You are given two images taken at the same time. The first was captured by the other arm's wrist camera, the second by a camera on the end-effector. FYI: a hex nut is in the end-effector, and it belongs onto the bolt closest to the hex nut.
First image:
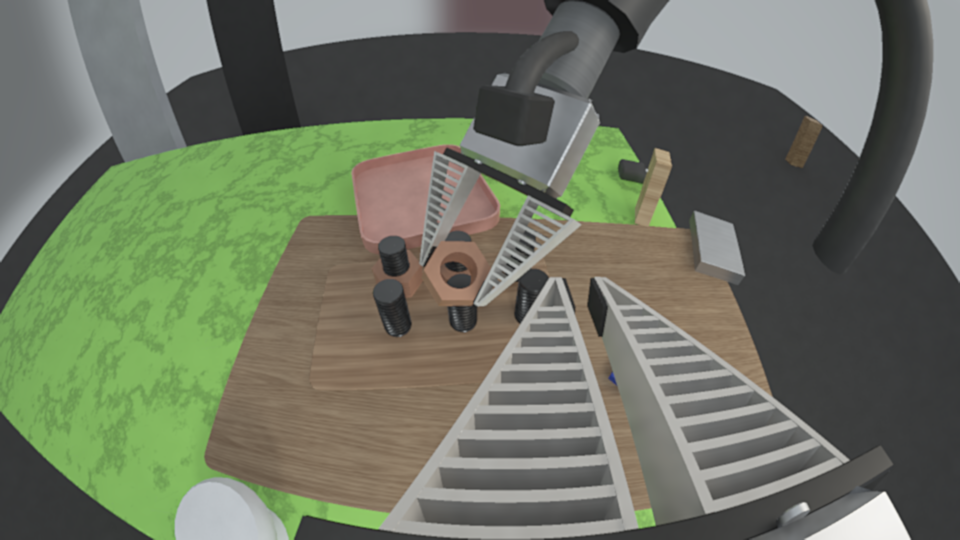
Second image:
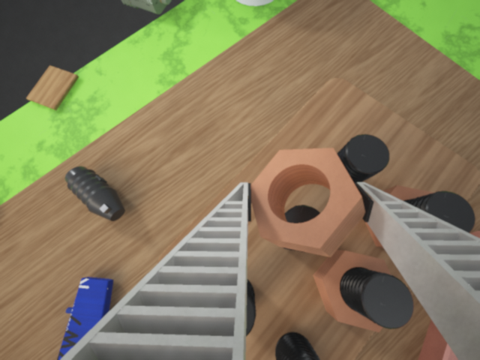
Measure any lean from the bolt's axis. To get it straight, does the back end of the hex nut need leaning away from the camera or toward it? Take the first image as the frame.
Away from the camera
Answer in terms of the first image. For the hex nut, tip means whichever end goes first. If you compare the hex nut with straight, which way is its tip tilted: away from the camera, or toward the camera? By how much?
Away from the camera, 27 degrees
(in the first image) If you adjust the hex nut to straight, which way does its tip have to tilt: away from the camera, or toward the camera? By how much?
Toward the camera, 27 degrees
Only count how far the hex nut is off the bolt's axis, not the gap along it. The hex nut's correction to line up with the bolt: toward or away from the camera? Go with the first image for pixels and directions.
Away
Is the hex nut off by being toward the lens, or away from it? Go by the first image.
Toward the lens, 5.4 mm.
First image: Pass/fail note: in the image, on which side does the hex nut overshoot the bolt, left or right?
Left
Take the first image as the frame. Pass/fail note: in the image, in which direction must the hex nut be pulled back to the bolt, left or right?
Right
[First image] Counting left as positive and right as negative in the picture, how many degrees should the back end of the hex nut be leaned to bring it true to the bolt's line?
10°
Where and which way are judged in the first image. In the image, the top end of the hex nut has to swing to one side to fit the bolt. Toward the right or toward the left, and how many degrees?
Toward the left, 10°
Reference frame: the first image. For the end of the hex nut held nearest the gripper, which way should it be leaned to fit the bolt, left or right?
left
